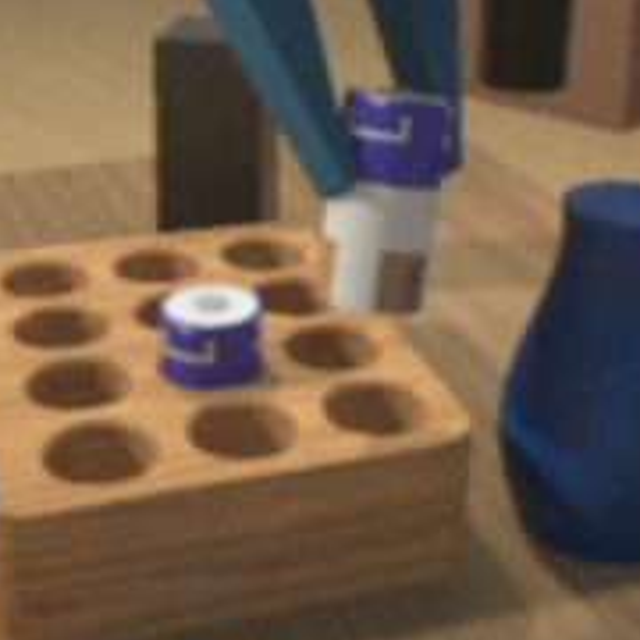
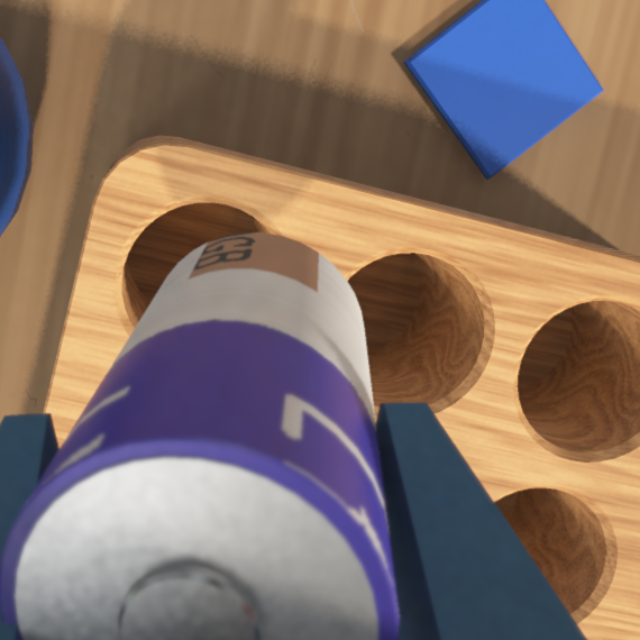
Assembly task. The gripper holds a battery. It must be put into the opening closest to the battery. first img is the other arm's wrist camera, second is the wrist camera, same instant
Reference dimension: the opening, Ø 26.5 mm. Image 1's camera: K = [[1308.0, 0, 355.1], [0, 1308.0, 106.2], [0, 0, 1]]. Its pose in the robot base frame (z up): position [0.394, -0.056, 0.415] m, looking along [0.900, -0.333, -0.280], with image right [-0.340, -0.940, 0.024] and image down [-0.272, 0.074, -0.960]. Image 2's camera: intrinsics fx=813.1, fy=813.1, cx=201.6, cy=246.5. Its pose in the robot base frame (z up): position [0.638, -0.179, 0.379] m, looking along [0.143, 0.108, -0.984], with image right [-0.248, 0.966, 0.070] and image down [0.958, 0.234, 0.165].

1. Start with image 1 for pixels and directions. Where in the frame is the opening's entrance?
(378, 406)
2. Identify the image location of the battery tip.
(369, 302)
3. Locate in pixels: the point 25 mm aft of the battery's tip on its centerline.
(384, 199)
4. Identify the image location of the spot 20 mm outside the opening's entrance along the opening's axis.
(380, 332)
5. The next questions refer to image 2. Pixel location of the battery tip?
(256, 334)
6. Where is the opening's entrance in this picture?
(206, 287)
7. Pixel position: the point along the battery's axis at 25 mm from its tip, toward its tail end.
(233, 433)
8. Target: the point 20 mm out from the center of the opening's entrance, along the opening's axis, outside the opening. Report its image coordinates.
(217, 319)
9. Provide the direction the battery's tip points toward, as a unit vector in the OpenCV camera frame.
[0.15, -0.27, 0.95]
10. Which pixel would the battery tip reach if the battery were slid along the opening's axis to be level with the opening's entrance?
(231, 284)
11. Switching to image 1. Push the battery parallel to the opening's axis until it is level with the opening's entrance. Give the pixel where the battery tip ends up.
(366, 410)
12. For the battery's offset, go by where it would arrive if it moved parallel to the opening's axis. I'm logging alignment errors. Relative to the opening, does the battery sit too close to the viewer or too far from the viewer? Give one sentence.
It sits too close to the viewer.
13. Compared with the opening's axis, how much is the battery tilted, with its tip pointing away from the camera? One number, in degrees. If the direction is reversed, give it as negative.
-12
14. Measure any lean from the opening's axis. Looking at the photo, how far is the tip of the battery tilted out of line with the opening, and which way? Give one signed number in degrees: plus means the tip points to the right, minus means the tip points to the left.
-6°
